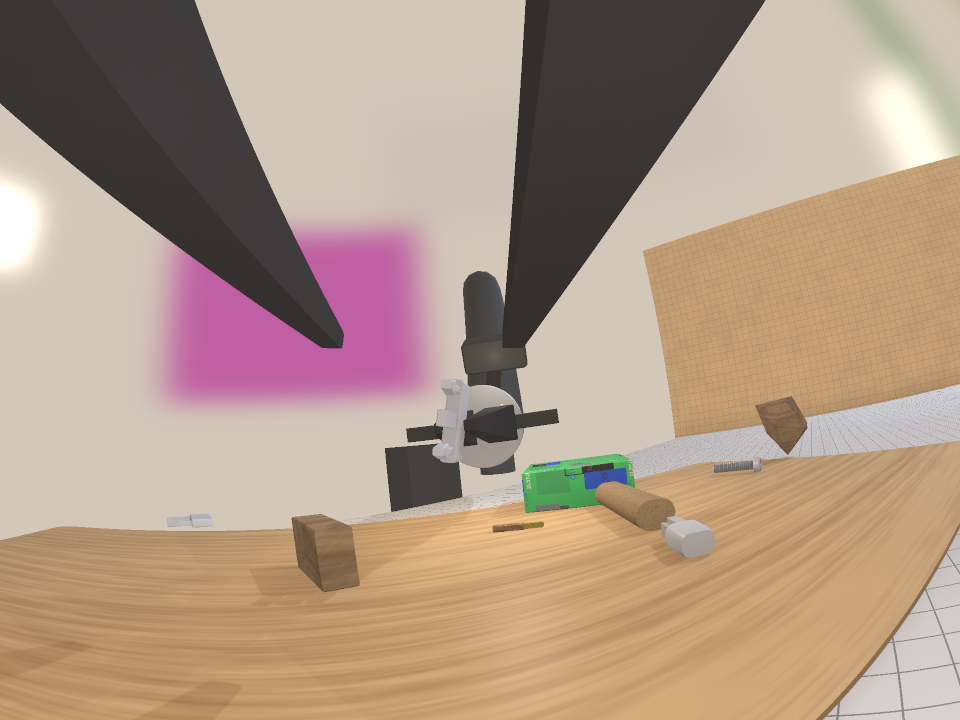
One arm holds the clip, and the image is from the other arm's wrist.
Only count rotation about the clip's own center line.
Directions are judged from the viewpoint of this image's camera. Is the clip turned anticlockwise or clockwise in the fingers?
Clockwise

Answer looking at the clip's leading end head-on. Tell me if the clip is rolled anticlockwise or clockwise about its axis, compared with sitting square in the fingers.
Clockwise

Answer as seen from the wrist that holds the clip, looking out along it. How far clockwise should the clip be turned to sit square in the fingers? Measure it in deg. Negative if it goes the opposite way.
13

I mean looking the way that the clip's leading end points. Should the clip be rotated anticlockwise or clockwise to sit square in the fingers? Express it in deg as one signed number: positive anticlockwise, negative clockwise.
-13
